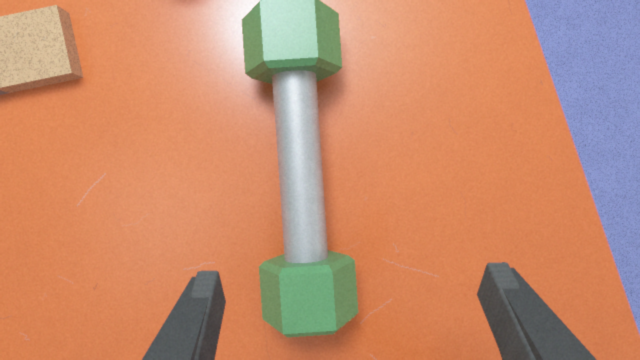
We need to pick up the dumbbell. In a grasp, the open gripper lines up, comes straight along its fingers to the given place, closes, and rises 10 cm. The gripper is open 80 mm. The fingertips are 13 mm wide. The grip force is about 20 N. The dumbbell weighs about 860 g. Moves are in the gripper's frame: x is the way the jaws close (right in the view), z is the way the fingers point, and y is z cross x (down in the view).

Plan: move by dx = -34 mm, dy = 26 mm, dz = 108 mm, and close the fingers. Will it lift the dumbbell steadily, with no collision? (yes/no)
yes

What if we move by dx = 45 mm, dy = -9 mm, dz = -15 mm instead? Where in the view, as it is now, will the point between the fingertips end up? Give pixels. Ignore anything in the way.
(524, 299)
